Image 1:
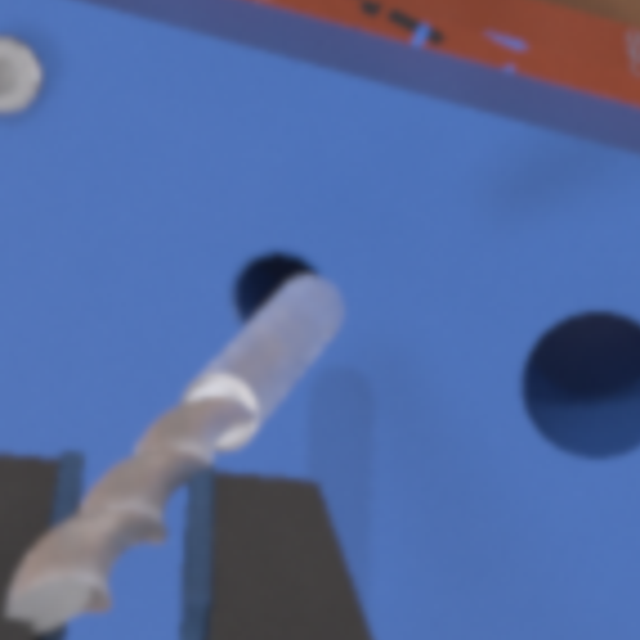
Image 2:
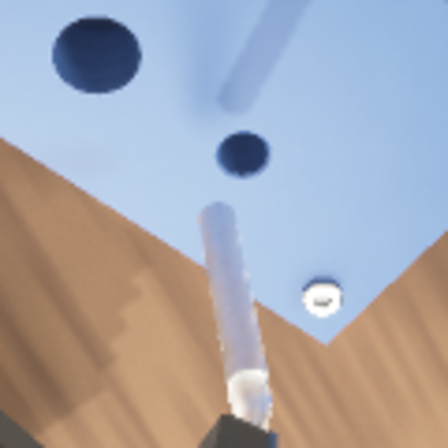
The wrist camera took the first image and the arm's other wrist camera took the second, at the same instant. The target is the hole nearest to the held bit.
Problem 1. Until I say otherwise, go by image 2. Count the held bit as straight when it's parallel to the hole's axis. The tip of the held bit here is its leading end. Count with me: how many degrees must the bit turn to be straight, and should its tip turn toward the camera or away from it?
5 degrees, away from the camera.
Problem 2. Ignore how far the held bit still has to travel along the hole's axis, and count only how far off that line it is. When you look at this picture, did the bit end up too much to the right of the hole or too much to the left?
left
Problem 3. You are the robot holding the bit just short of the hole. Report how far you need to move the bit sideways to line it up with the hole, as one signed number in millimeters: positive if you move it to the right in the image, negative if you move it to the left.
+3.5 mm
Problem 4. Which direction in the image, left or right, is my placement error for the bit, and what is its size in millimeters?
Left, 3.5 mm
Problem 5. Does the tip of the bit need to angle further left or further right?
Further right
